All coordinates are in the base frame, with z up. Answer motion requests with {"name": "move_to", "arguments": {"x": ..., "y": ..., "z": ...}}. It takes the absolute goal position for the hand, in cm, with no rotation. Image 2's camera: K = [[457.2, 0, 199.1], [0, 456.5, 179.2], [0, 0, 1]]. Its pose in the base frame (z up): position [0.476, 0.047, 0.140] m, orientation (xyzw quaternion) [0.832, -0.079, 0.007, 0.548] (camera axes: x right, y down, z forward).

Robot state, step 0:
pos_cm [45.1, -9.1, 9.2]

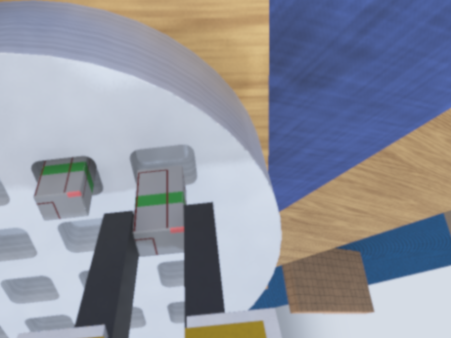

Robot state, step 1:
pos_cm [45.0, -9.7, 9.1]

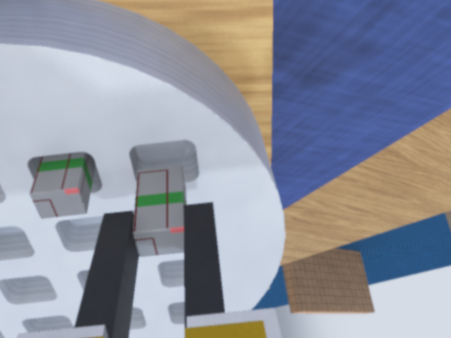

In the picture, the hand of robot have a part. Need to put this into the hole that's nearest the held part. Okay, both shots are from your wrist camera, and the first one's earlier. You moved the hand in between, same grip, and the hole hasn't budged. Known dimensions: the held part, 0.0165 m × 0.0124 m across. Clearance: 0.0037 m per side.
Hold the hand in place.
{"name": "move_to", "arguments": {"x": 45.0, "y": -9.7, "z": 9.1}}
